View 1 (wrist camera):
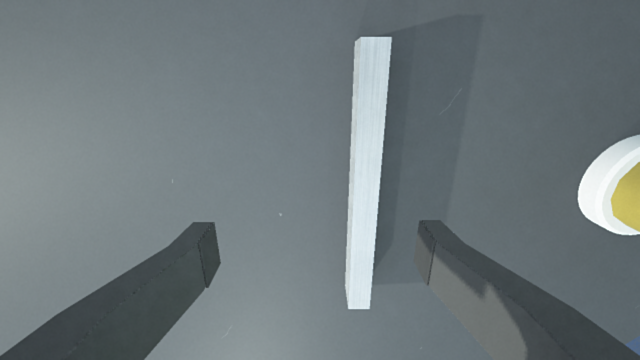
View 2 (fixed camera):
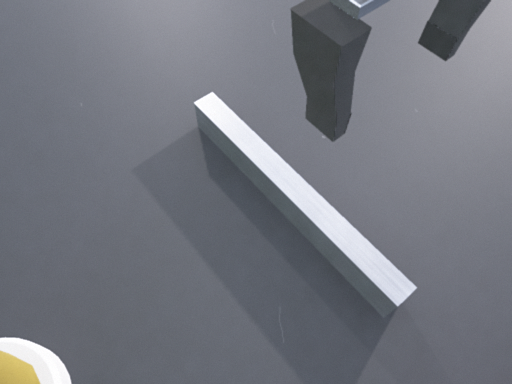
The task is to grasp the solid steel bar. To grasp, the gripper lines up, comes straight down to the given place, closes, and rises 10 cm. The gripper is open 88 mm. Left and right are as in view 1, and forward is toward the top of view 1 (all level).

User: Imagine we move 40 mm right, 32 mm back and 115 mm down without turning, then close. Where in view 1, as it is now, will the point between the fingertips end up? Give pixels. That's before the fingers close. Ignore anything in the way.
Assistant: [363, 198]

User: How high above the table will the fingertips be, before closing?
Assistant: 14 mm

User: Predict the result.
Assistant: It's held firmly, and lifts cleanly.

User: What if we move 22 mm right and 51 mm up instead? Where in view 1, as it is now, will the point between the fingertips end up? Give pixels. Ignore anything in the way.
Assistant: [398, 345]

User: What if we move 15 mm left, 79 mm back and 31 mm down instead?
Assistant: [294, 319]

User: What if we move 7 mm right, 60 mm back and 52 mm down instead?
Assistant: [328, 274]

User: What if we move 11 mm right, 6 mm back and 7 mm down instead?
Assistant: [340, 245]
